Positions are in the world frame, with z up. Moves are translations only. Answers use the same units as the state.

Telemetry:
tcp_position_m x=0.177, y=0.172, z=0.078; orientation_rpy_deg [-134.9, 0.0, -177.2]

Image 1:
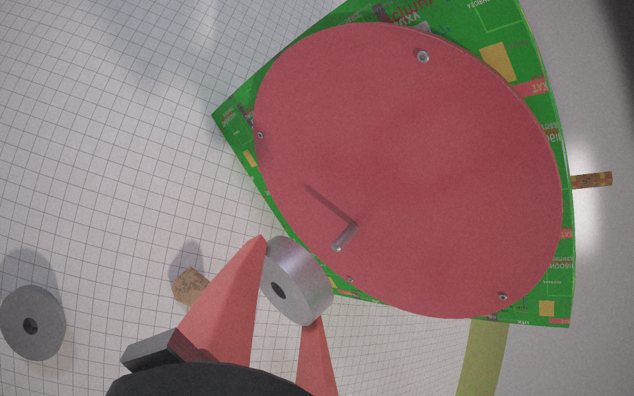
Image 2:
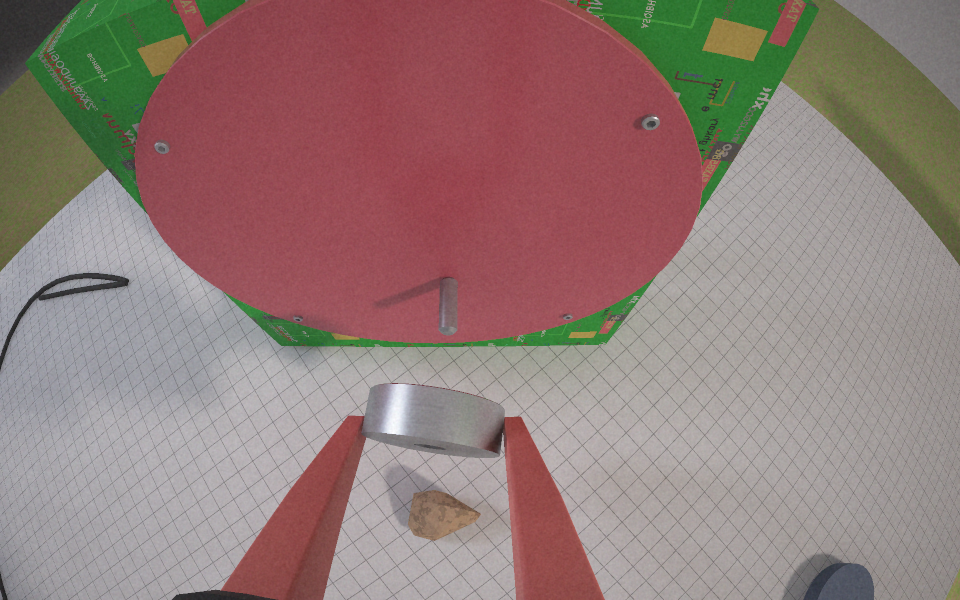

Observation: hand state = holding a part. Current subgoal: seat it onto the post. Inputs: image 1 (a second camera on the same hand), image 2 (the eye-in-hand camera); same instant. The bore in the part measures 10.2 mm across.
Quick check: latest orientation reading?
[-134.9, 0.0, -177.2]
